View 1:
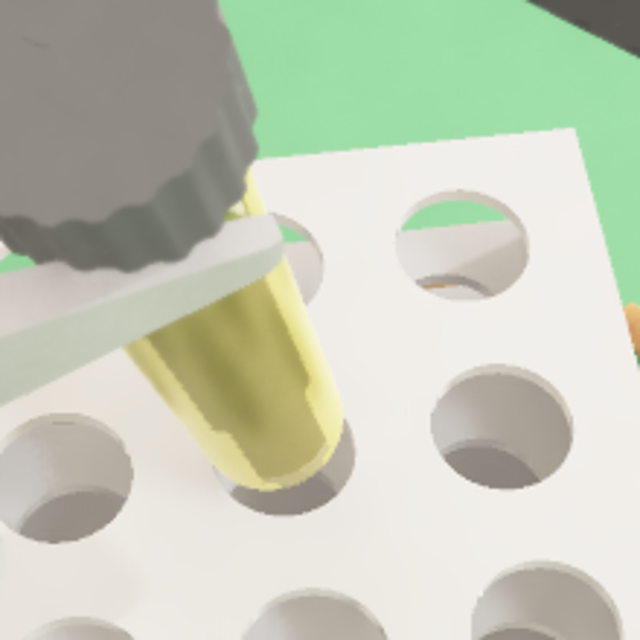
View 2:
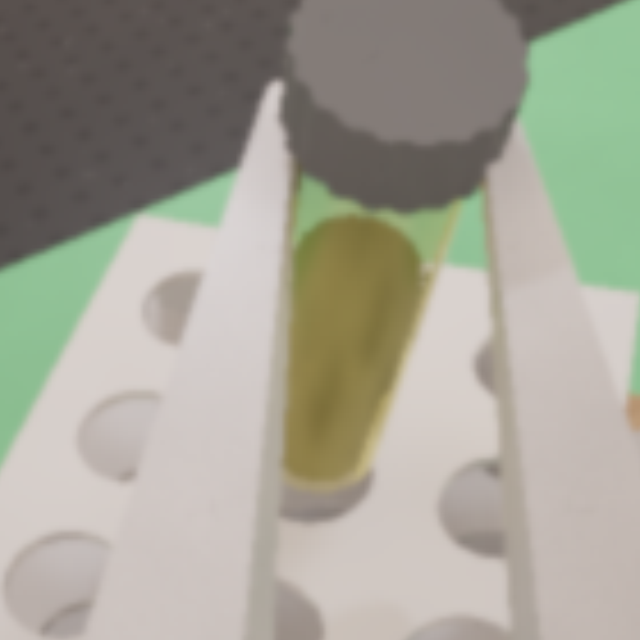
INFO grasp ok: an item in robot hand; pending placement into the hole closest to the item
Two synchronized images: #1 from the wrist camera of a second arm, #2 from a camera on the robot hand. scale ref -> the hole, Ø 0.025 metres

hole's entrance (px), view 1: [283, 450]
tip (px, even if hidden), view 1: [271, 420]
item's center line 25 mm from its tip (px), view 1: [243, 372]
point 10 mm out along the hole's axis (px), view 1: [283, 422]
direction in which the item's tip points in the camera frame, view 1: [0.13, 0.22, 0.97]
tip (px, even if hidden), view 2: [316, 437]
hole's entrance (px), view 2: [311, 472]
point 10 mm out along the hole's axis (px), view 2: [309, 443]
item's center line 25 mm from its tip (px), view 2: [330, 380]
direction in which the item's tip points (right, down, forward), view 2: [-0.13, 0.65, 0.75]
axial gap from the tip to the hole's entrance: 16 mm
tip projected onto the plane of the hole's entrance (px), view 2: [320, 484]
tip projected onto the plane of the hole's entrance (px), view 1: [271, 464]
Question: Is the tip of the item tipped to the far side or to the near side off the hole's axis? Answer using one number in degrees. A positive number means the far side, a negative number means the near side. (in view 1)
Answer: 13
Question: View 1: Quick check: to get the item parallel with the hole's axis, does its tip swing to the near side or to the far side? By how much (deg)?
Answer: 13° to the near side
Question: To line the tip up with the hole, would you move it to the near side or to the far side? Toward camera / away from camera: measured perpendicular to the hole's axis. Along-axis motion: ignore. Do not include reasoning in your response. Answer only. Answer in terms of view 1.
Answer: far side
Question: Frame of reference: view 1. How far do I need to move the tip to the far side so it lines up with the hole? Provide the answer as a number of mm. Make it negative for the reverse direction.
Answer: 3
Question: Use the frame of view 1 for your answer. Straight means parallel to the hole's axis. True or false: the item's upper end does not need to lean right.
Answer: false
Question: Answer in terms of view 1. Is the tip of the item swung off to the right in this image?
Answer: Yes.
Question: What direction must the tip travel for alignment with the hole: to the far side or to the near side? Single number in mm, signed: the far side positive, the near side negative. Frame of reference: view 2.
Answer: 3
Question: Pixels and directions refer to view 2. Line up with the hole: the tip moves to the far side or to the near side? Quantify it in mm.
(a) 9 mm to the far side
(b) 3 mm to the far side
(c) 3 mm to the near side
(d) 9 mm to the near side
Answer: b
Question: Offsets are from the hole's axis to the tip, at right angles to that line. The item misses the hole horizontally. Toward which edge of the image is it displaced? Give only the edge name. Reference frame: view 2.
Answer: right
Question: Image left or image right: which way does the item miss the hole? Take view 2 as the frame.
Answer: Image right
